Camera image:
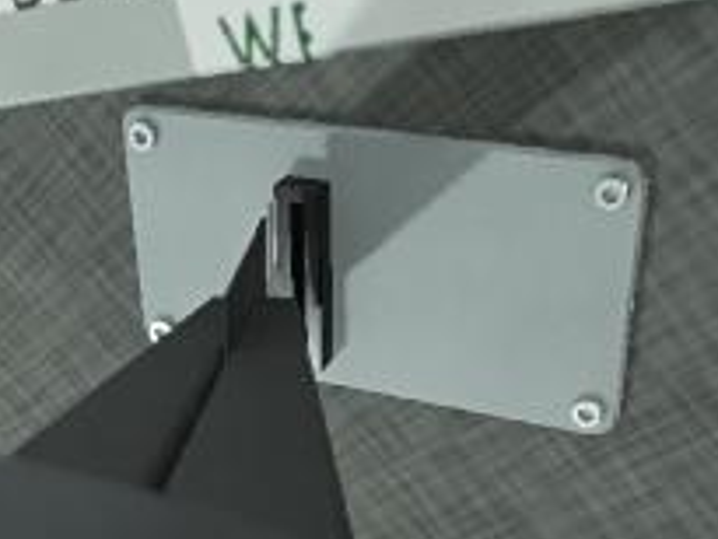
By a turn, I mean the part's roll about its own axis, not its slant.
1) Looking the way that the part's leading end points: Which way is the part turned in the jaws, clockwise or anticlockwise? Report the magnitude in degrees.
0°
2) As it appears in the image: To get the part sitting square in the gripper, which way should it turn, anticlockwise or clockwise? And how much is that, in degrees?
0°
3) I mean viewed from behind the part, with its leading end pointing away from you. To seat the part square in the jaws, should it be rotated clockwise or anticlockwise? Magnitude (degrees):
0°
